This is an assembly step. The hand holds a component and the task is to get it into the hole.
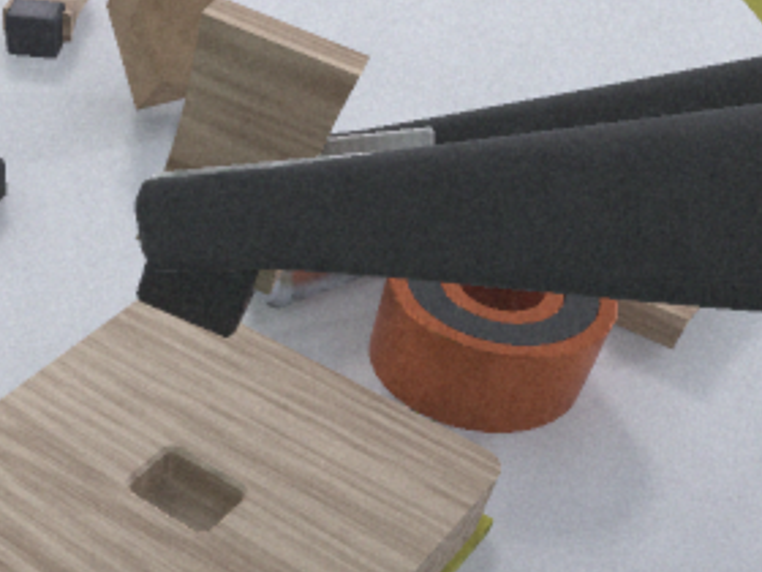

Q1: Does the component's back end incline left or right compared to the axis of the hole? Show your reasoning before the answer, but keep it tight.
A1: Lower end at (192, 302)
30 mm back along its center line: (273, 74)
If it were straight, that would be at (215, 74)
The difference has a component of 57.8 px right
At about 9.05 px/mm, that's 57.8 / 9.05 = 6.4 mm
Its back end leans asin(6.4 / 30) = 12° that way, so its lower end points left
=> Right
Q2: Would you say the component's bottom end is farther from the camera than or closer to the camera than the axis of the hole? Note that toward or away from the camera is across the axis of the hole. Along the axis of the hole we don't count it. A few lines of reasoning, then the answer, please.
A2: Lower end at (192, 302), hole at (186, 487)
Gap along the axis ≈ 30.0 mm
Pushed straight in, it lands at (175, 465)
Its miss has a component of 21.4 px farther from the camera
Scale that way ≈ 4.67 px/mm
Offset = 21.4 / 4.67 = 4.6 mm
=> Farther
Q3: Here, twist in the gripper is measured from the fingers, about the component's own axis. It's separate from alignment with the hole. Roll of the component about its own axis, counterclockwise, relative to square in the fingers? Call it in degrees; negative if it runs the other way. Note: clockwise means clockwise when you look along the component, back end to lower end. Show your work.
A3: Across its lower end, its midline runs from (146, 283) to (237, 321)
Square in the fingers, that would run from (154, 277) to (231, 328)
So it's rolled about 20° counterclockwise
=> 20
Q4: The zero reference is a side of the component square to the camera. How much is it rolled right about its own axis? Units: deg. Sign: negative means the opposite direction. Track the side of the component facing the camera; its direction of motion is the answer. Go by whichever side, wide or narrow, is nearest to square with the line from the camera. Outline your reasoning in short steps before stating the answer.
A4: Across its lower end, its midline runs from (146, 283) to (237, 321)
Square to the camera, that would run from (145, 285) to (239, 319)
So it's rolled about 6° left
=> -6
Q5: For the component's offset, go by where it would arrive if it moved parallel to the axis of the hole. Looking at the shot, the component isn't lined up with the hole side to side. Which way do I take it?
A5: Right
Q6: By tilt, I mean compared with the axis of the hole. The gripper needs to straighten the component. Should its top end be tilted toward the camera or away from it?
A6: toward
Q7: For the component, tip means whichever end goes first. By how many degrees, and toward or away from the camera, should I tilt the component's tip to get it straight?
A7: 5 degrees, away from the camera.
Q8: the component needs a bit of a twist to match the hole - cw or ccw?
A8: cw
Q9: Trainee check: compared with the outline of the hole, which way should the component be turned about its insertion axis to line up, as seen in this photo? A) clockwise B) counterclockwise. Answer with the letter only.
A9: A
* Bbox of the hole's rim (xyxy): [125, 445, 248, 533]
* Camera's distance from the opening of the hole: 16.5 cm
